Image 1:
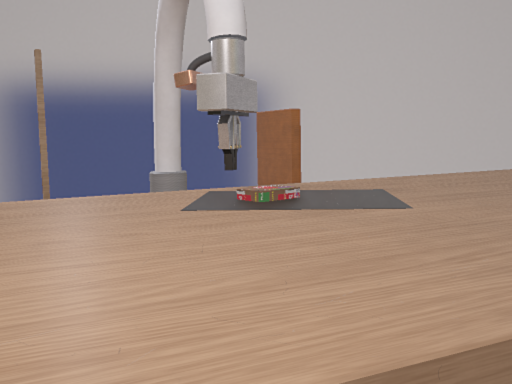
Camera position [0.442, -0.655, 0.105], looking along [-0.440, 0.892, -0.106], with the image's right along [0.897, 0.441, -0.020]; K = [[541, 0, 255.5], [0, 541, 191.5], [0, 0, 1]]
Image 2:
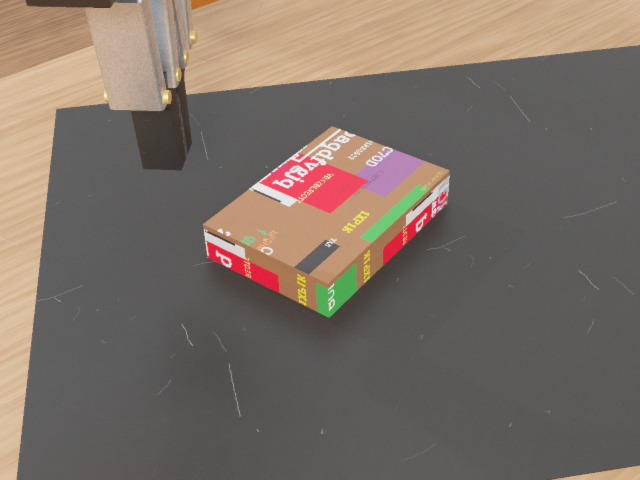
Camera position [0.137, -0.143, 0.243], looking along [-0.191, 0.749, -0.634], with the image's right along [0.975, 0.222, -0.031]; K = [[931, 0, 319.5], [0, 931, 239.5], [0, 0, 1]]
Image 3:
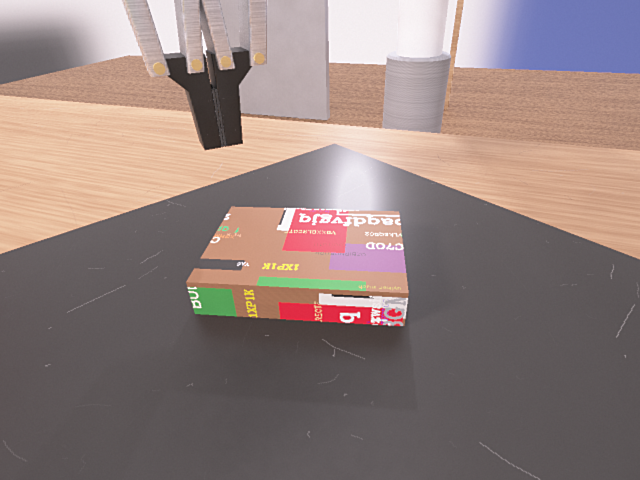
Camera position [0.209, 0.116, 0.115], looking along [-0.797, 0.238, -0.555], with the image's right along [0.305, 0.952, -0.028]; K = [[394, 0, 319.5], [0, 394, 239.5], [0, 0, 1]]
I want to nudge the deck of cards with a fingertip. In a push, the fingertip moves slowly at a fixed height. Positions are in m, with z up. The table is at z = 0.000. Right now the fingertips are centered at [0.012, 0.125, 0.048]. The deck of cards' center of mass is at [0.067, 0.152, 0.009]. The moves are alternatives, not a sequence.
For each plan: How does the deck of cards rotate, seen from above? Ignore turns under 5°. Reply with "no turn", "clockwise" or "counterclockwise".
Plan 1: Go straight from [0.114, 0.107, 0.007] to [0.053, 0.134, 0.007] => clockwise
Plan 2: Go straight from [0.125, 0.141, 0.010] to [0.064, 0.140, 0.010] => clockwise
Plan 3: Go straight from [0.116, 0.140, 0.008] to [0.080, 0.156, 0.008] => counterclockwise
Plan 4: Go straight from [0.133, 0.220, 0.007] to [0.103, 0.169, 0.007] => clockwise
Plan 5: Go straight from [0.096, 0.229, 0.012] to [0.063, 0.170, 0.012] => counterclockwise
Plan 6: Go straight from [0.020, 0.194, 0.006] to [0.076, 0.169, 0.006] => clockwise
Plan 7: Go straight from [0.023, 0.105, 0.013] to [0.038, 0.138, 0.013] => clockwise
